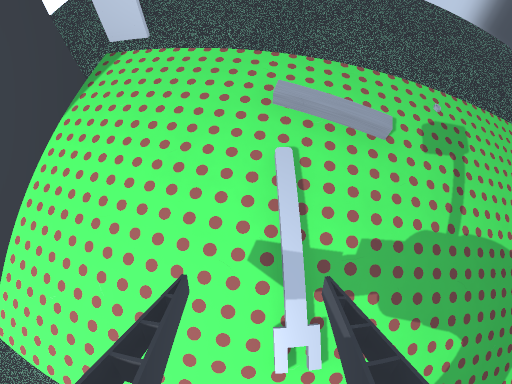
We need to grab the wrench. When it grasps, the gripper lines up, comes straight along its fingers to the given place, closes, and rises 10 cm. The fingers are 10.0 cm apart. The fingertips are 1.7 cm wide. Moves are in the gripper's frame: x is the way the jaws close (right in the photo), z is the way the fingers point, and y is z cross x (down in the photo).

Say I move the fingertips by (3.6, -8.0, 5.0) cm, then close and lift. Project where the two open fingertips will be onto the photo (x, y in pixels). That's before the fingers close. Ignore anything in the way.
(239, 164) and (359, 167)

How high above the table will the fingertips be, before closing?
7.6 cm

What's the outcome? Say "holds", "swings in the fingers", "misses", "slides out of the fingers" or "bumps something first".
misses
